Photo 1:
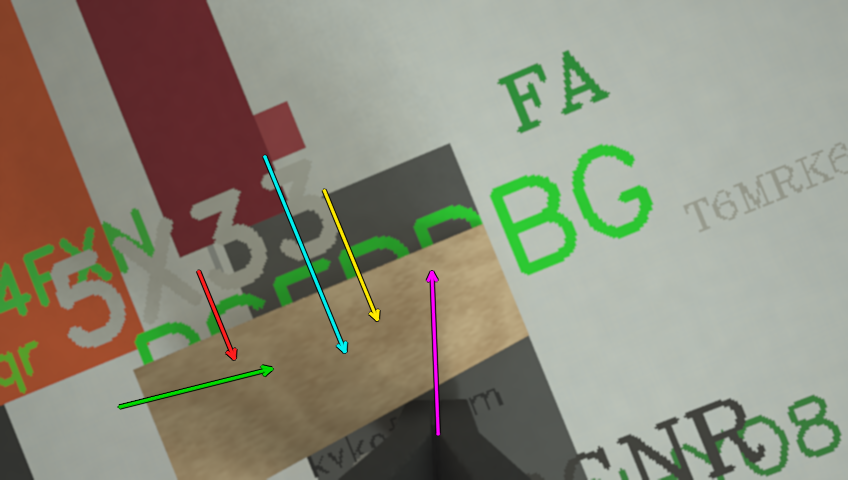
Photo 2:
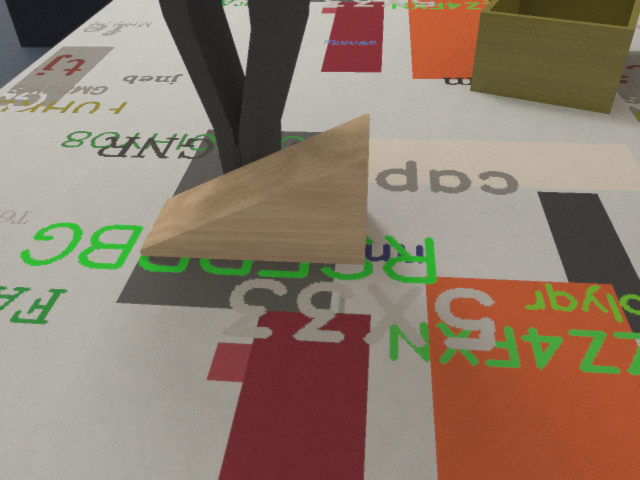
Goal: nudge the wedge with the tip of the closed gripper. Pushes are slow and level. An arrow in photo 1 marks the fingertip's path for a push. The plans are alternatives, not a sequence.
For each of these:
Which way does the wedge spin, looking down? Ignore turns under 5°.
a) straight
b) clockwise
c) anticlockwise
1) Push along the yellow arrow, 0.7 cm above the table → b
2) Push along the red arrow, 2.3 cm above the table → c
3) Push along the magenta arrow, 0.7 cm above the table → c
